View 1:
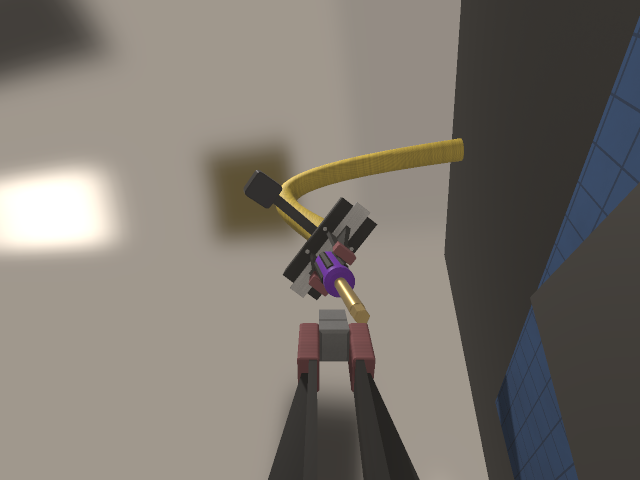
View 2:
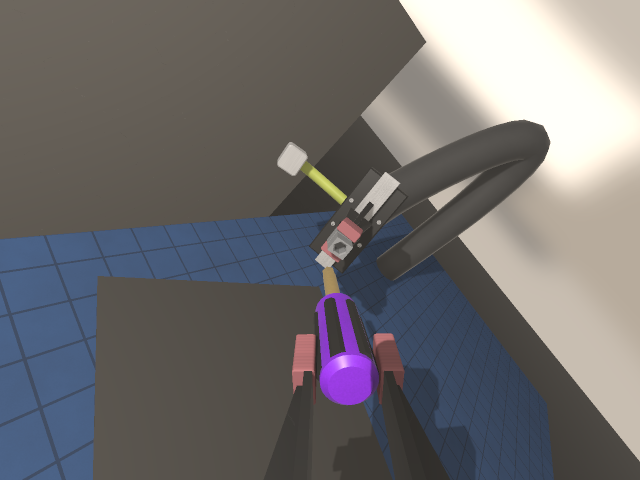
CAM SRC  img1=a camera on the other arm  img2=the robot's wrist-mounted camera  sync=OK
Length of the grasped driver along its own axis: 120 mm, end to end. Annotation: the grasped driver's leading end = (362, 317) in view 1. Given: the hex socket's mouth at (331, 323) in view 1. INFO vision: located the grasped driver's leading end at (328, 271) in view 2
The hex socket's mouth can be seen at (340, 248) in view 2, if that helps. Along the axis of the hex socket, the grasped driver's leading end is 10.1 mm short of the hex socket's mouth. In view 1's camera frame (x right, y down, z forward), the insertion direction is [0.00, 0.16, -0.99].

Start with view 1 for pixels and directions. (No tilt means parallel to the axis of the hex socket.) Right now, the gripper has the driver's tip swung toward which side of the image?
Right
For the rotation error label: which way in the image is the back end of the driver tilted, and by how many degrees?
Left, 7°
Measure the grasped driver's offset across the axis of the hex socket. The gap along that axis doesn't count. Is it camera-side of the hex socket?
No.
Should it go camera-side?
Yes.
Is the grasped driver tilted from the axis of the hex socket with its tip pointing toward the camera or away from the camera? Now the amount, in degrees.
Away, 2 degrees
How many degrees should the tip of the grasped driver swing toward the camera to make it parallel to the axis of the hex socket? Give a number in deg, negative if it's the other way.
+2
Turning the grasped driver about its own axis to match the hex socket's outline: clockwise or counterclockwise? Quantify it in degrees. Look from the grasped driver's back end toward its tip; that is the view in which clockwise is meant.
Clockwise, 22 degrees
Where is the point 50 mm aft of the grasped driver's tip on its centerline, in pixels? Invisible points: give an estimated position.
(343, 287)
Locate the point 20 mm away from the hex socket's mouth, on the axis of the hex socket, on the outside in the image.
(330, 308)
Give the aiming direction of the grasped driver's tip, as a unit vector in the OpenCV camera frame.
[0.12, 0.17, -0.98]
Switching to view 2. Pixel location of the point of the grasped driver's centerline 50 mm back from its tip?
(334, 301)
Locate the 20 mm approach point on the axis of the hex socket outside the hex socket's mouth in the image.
(341, 259)
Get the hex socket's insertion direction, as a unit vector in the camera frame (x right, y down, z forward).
[0.03, -0.36, 0.93]
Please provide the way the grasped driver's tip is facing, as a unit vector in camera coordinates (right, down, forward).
[-0.03, -0.26, 0.97]
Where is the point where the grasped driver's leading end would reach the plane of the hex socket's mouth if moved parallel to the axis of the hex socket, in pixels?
(328, 265)
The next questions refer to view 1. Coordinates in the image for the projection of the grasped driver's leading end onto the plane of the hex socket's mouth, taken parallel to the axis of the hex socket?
(365, 326)
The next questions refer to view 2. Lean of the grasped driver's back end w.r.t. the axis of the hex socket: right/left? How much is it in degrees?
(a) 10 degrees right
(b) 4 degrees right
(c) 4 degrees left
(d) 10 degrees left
b
